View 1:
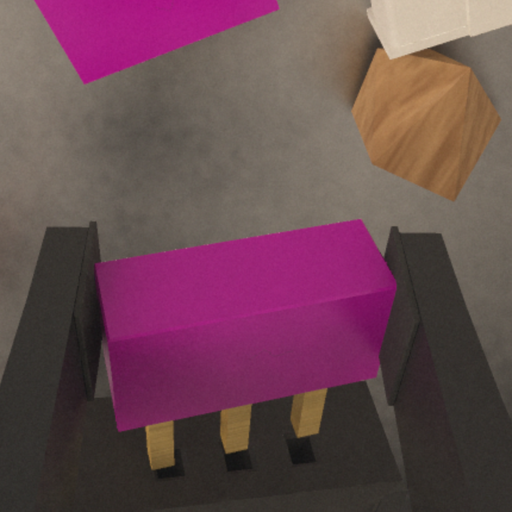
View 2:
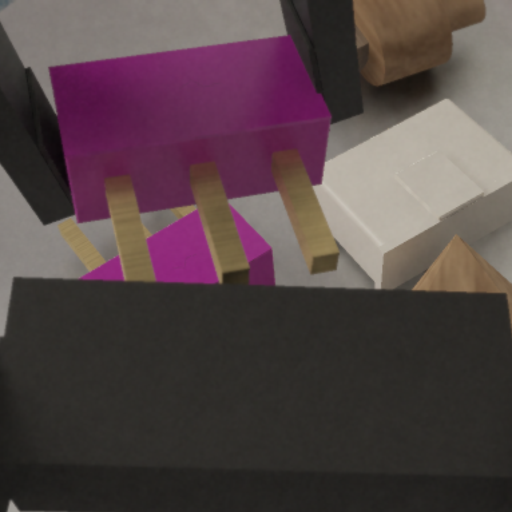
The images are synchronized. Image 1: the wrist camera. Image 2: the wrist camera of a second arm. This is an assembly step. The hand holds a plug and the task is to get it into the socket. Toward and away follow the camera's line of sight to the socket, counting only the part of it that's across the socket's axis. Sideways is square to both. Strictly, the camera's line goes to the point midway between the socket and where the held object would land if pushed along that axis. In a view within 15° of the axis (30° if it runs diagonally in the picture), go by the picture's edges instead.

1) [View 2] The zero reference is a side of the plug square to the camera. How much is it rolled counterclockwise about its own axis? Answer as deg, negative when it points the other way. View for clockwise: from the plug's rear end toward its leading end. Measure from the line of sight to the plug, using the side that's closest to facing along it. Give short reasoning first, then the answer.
Across its leading end, its midline runs from [129, 298] to [338, 261]
Square to the camera, that would run from [133, 311] to [338, 247]
So it's rolled about 12° counterclockwise
Answer: +12
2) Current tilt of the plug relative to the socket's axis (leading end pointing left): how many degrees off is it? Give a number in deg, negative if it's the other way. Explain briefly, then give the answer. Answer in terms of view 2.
Leading end at [235, 279]
30 mm back along its center line: [187, 126]
If it were straight, that would be at [239, 99]
The difference has a component of 52.5 px left
At about 6.85 px/mm, that's 52.5 / 6.85 = 7.7 mm
Its rear end leans asin(7.7 / 30) = 15° that way, so its leading end points right
Answer: -15
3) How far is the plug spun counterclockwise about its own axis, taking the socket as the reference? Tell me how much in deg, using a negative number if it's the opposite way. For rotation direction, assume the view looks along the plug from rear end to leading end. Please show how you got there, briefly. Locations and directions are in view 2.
Across its leading end, its midline runs from [129, 298] to [338, 261]
Matched to the socket, that would run from [129, 298] to [338, 261]
So it's rolled about 0°
Answer: 0
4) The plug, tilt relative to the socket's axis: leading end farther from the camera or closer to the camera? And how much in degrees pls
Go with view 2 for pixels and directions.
9° closer
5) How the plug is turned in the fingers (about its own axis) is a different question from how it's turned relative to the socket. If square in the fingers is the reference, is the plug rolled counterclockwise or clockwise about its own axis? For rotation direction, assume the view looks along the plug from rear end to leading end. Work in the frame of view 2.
counterclockwise
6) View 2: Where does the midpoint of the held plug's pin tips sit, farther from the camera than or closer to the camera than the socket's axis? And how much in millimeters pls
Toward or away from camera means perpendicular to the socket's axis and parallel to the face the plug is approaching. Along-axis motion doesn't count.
0.2 mm farther
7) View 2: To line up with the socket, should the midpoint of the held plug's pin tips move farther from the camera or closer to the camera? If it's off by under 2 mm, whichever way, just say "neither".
neither
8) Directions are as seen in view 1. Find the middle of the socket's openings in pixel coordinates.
[238, 455]
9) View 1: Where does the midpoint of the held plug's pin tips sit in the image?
[233, 441]
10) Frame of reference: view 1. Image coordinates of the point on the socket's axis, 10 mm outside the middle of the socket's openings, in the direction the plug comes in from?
[258, 428]
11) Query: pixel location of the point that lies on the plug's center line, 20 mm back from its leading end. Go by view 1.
[238, 367]
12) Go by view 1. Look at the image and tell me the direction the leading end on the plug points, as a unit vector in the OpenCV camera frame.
[-0.02, 0.73, 0.68]
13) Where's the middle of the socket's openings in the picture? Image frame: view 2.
[255, 314]
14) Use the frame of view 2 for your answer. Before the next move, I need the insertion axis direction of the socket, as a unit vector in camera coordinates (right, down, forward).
[-0.02, 0.89, -0.45]
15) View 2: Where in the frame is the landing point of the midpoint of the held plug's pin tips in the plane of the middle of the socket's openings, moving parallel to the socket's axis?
[234, 314]
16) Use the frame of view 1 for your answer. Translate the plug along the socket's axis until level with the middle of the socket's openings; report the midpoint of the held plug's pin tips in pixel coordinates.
[224, 454]
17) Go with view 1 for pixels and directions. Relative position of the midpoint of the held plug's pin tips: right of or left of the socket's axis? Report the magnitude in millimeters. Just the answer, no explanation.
1.9 mm left
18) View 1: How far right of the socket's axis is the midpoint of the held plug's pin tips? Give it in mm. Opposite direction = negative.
-1.9
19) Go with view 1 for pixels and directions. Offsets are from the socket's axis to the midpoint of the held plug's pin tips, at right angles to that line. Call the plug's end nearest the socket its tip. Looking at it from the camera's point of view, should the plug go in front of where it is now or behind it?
behind
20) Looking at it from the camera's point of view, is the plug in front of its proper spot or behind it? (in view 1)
front
